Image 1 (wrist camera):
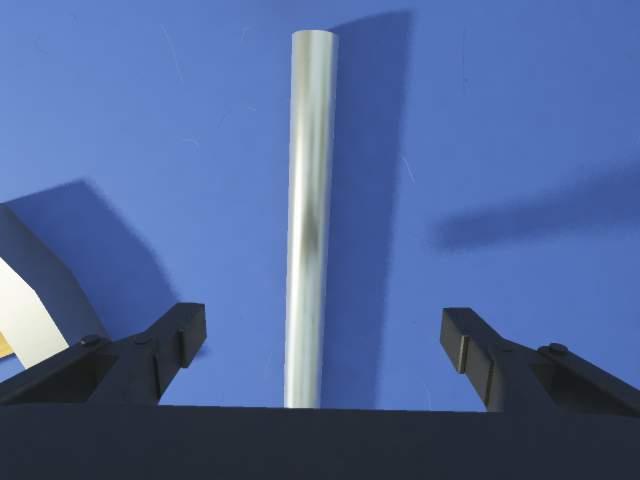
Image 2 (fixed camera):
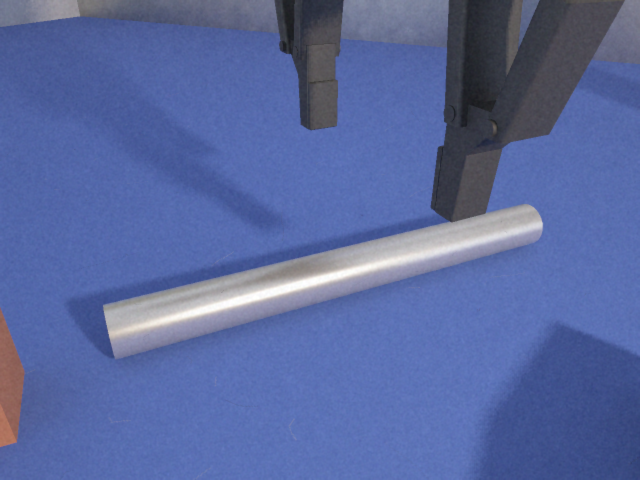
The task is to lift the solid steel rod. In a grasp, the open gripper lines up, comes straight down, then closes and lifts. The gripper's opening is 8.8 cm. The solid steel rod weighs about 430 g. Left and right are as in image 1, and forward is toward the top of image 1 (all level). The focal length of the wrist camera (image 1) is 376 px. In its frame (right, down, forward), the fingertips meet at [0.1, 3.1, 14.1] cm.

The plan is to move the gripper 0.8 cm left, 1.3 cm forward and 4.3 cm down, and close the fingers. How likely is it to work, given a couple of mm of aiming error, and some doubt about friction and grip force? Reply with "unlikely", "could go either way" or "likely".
could go either way

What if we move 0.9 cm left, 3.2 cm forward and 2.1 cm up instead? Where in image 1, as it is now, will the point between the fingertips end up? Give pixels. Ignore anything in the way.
[292, 256]

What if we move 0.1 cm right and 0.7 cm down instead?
[325, 314]

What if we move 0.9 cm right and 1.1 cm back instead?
[347, 348]
